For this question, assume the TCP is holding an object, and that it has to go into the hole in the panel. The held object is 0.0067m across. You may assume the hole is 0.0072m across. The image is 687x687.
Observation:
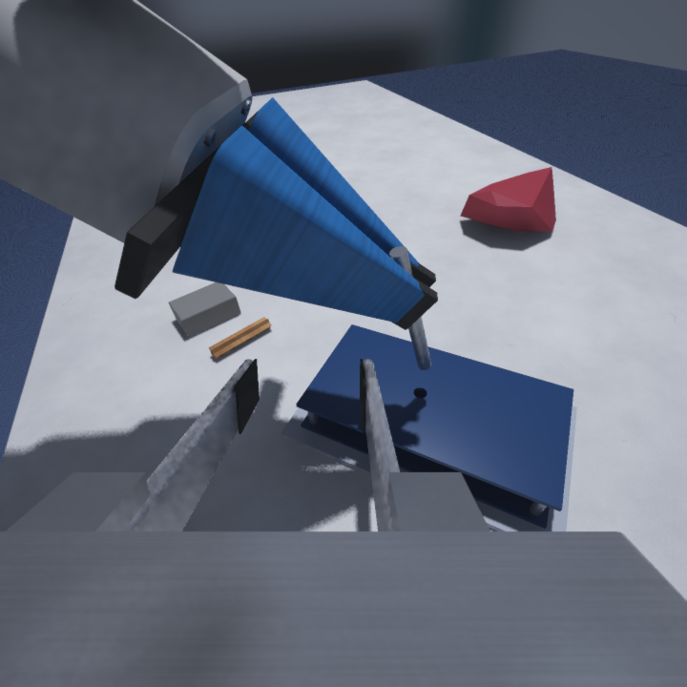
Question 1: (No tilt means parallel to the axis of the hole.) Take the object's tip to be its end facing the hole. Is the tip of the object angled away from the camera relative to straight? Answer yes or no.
yes
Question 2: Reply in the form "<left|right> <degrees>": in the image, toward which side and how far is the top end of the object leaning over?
left 13
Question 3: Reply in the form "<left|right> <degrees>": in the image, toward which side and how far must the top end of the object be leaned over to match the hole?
right 13
